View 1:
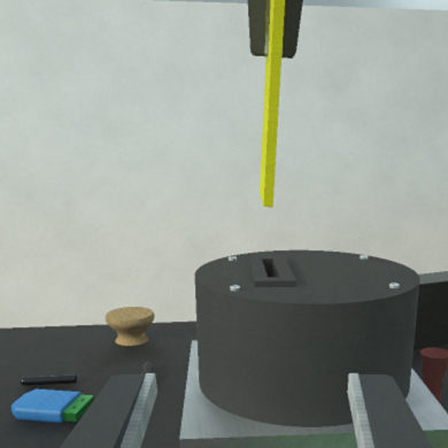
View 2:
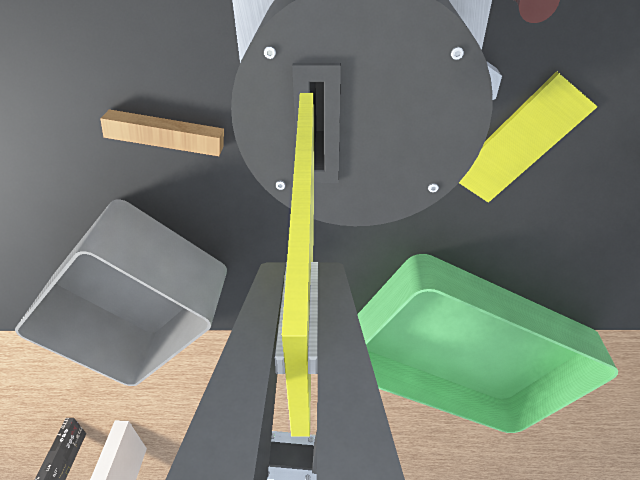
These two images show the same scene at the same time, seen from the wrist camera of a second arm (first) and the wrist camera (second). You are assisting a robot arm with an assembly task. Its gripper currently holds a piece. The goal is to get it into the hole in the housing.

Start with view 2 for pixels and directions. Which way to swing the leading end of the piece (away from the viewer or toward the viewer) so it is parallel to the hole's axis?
away
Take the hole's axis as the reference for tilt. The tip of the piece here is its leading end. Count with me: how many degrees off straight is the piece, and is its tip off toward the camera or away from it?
1.8 degrees, toward the camera.
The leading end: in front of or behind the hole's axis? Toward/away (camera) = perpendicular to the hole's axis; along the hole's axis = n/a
in front
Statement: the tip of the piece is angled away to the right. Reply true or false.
false
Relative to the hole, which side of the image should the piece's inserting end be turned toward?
Right
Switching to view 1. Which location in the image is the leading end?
[265, 200]
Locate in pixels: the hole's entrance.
[270, 267]
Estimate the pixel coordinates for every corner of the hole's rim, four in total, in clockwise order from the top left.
[262, 258], [272, 258], [280, 277], [267, 277]
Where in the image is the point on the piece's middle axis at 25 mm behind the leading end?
[268, 145]
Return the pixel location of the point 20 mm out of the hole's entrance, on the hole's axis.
[270, 225]
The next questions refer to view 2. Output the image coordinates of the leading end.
[307, 144]
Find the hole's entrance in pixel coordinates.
[317, 129]
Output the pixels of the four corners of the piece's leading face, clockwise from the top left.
[299, 92], [313, 92], [314, 189], [302, 189]
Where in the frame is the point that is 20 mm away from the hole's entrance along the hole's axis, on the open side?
[314, 152]
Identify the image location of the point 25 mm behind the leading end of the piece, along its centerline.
[306, 185]
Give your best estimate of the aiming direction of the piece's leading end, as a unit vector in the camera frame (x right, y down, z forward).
[0.00, -0.67, 0.74]
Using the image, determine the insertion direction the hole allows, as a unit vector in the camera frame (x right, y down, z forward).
[0.05, -0.64, 0.76]
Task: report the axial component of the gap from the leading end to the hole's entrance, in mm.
30.9
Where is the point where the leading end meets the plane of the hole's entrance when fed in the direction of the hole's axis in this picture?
[312, 108]
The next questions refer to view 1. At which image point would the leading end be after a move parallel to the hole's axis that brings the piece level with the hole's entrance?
[265, 263]
